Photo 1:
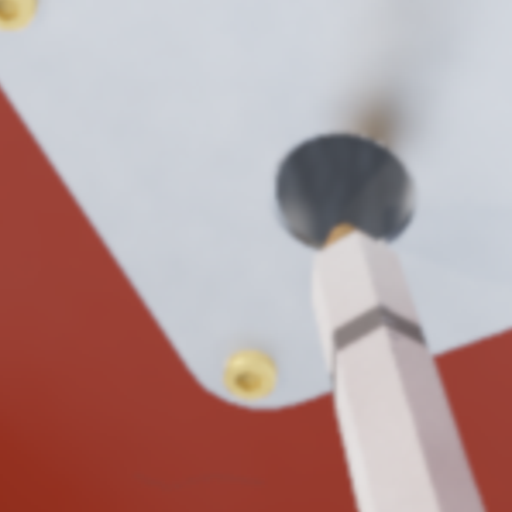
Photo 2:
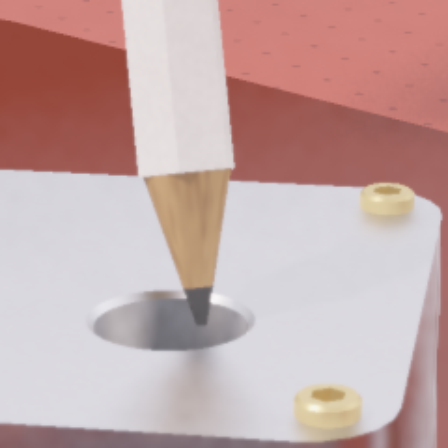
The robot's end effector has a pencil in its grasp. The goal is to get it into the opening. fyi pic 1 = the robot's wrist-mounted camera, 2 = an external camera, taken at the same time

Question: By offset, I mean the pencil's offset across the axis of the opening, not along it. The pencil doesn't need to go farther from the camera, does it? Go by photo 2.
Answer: Yes, it does.
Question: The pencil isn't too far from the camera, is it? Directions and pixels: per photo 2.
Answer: No, it isn't.
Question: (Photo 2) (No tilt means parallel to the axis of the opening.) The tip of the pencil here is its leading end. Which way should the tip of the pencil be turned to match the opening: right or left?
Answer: Left
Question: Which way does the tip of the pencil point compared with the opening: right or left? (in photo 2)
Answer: Right
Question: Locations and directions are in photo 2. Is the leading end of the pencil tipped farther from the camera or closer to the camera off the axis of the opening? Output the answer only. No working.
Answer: Closer
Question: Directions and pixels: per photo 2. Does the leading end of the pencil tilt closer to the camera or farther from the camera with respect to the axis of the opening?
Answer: Closer
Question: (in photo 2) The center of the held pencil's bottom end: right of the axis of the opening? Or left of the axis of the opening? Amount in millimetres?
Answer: 2.6 mm right
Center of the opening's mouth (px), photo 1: [342, 195]
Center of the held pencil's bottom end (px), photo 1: [340, 225]
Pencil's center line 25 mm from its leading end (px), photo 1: [369, 329]
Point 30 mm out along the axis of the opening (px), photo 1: [306, 403]
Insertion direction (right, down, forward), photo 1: [0.00, -0.46, 0.89]
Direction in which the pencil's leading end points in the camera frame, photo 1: [-0.22, -0.21, 0.95]
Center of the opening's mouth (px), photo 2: [170, 319]
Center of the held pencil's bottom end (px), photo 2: [201, 325]
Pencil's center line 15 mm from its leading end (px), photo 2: [184, 149]
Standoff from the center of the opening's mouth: 0.3 mm
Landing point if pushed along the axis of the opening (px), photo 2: [201, 328]
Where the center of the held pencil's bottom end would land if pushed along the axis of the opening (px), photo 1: [341, 223]
